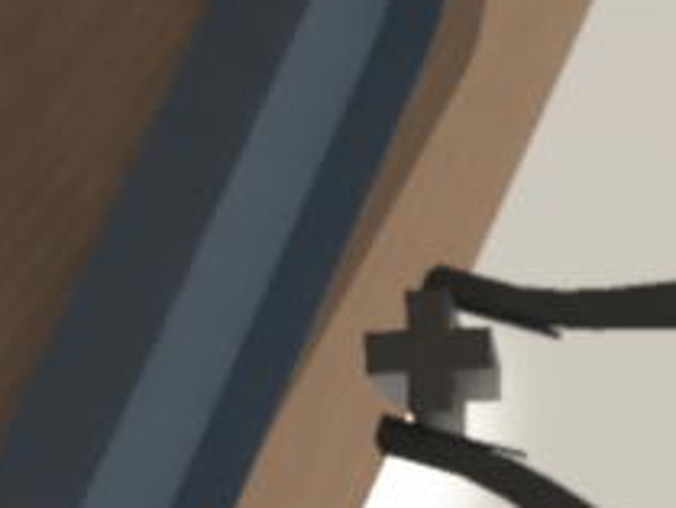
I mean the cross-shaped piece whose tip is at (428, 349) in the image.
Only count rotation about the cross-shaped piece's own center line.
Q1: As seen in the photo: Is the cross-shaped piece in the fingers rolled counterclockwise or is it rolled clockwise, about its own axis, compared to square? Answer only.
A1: counterclockwise
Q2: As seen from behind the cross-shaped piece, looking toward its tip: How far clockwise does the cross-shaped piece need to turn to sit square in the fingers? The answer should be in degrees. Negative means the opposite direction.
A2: -19
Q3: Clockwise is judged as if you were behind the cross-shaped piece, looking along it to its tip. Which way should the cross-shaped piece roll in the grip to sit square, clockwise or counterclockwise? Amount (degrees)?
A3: 19 degrees counterclockwise
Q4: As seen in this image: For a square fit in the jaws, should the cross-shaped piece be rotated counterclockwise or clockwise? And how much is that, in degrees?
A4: 19 degrees clockwise
